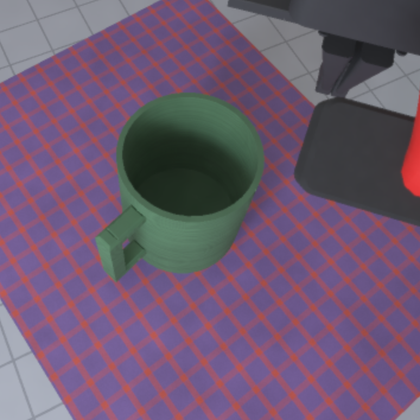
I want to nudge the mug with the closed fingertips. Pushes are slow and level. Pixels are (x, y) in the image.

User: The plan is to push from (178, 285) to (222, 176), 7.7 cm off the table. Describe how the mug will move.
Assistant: It slides, and turns counterclockwise by about 40° (seen from above).
